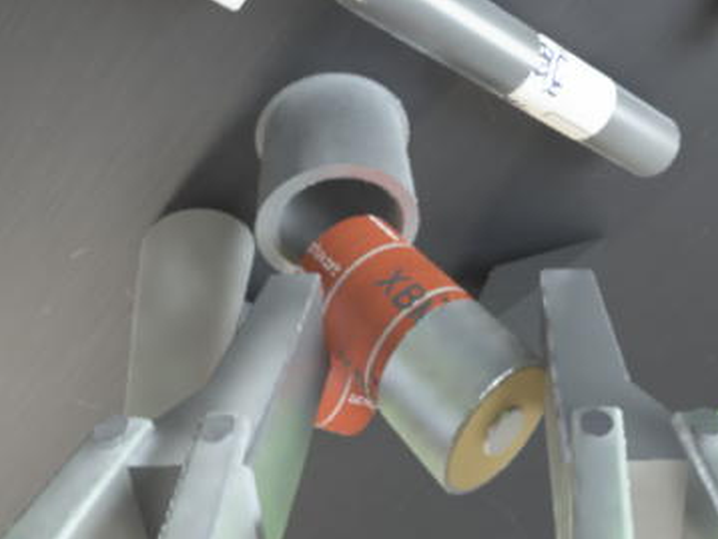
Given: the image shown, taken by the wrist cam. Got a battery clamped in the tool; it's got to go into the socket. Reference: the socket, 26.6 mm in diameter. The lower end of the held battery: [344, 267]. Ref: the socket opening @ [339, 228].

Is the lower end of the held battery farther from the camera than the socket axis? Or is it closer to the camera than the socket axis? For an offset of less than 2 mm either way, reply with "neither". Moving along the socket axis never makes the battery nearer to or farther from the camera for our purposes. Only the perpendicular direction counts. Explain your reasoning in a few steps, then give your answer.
Tip at [344, 267], socket at [339, 228]
Gap along the axis ≈ 6.3 mm
Pushed straight in, it lands at [342, 246]
Its miss has a component of 19.2 px farther from the camera
Scale that way ≈ 3.29 px/mm
Offset = 19.2 / 3.29 = 5.8 mm
=> farther
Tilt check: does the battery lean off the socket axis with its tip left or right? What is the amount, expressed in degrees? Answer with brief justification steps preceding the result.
Tip at [344, 267]
50 mm back along its center line: [501, 427]
If it were straight, that would be at [359, 504]
The difference has a component of 150.7 px right
At about 6.12 px/mm, that's 150.7 / 6.12 = 24.6 mm
Its tail end leans asin(24.6 / 50) = 29° that way, so its tip points left
=> left, 29°
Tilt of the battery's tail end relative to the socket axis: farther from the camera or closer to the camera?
closer
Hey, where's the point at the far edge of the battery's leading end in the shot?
[348, 310]
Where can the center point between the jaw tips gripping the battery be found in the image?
[432, 319]
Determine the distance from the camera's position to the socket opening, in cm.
15.9 cm
